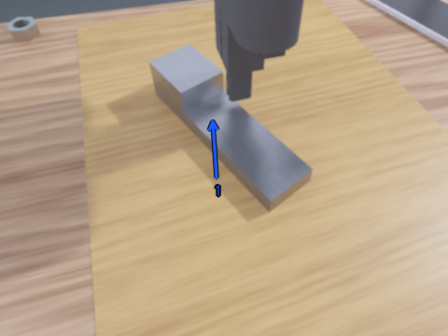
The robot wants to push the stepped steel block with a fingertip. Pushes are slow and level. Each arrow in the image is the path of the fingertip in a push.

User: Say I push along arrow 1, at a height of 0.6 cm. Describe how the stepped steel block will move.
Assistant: It slides, and turns counterclockwise by about 20° (seen from above).
